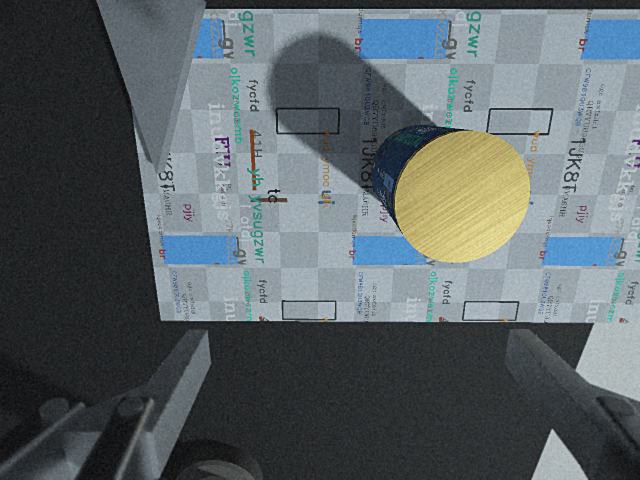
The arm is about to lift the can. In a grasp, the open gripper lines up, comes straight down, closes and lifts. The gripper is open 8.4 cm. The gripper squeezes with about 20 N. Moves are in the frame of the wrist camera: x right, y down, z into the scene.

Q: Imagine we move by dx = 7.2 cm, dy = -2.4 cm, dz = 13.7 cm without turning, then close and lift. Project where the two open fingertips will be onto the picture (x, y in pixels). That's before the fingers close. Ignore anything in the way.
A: [384, 250] and [517, 250]

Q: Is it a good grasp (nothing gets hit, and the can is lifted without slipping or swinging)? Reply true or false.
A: false
